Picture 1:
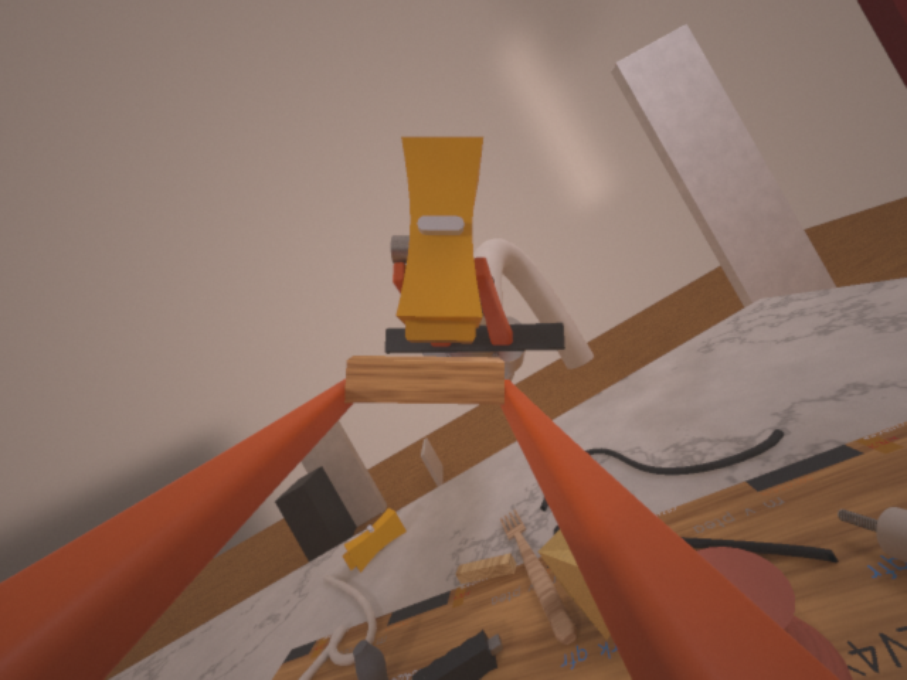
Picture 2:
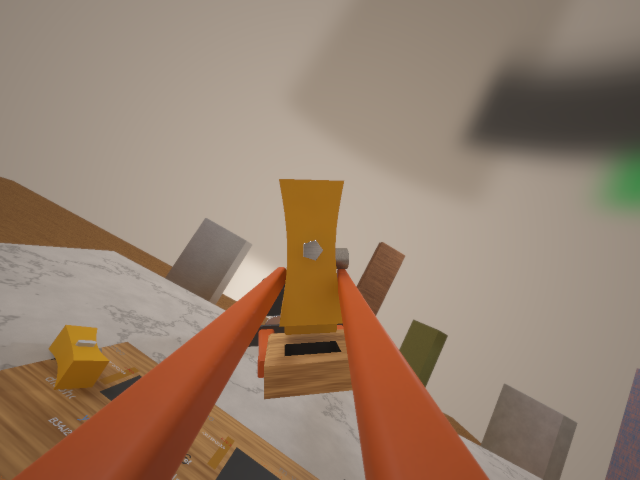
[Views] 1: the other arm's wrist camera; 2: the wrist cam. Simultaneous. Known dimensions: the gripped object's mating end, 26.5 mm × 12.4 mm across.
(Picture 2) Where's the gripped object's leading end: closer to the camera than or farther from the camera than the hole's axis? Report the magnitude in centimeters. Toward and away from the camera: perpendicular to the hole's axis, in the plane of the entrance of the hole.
0.69 cm farther

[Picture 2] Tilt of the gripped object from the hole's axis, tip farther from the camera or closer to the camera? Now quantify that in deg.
0 degrees

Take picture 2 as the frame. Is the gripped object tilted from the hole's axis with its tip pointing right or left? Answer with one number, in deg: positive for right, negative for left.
0

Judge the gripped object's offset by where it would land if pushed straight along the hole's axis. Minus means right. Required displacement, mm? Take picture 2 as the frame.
-0.9 mm

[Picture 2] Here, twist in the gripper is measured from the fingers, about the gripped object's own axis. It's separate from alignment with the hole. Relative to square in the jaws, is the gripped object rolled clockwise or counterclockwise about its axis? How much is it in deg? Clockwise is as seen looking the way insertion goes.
9 degrees counterclockwise
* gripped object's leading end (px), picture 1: [440, 341]
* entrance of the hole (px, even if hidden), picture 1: [440, 359]
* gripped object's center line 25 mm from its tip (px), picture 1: [441, 279]
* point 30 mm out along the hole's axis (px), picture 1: [441, 288]
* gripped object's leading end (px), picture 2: [310, 329]
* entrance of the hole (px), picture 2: [311, 348]
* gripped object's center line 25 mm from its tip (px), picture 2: [309, 282]
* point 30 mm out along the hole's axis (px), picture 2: [311, 287]
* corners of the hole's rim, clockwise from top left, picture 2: [284, 344], [335, 340], [341, 351], [284, 356]
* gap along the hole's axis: 0.67 cm
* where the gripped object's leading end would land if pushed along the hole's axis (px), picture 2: [310, 342]
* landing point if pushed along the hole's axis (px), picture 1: [440, 358]
